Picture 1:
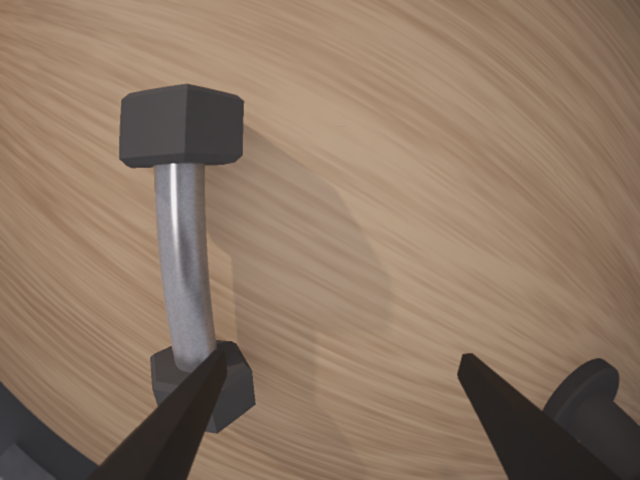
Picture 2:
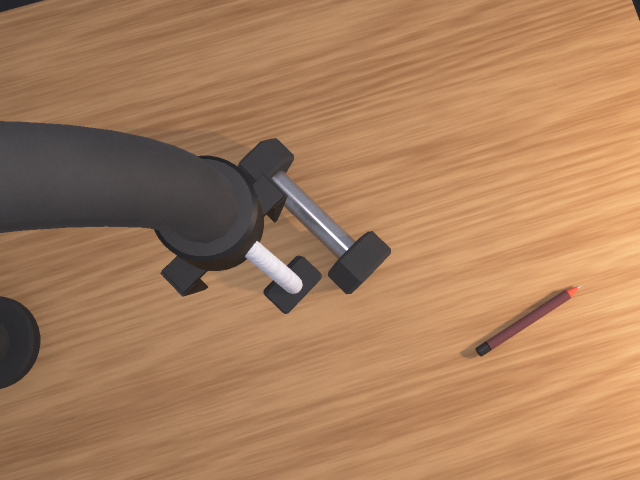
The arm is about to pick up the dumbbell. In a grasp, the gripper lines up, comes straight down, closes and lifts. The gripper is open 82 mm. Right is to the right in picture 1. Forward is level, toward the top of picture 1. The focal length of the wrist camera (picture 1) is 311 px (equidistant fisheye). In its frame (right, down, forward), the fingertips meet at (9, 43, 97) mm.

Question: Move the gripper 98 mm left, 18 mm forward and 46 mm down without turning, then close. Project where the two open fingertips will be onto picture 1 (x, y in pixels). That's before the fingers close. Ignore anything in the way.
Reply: (88, 265) and (218, 275)

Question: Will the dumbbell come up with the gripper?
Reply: Yes

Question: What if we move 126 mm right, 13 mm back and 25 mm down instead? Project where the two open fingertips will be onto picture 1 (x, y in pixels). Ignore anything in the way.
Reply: (515, 341) and (611, 325)

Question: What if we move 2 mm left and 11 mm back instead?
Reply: (224, 385) and (448, 388)

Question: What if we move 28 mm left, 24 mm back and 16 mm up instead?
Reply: (154, 428) and (384, 449)

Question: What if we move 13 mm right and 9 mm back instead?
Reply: (265, 384) and (484, 378)
